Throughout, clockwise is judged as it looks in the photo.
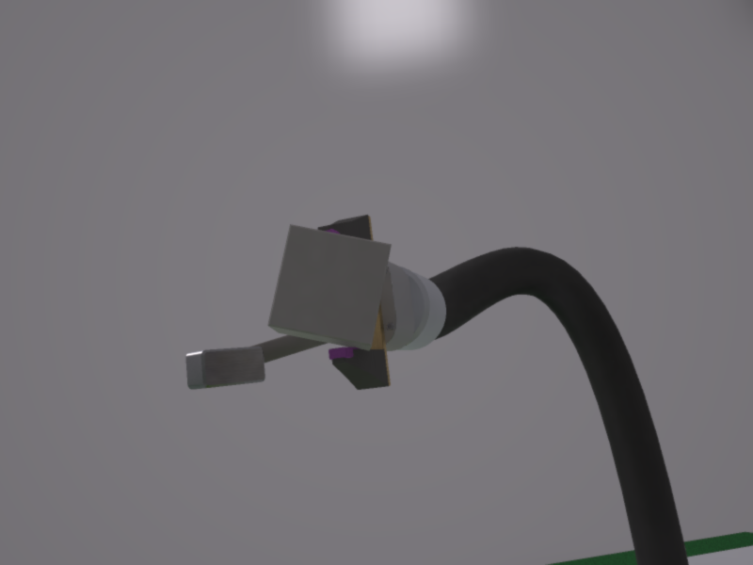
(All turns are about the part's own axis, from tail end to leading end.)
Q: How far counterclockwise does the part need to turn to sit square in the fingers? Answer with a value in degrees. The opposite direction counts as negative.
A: +18
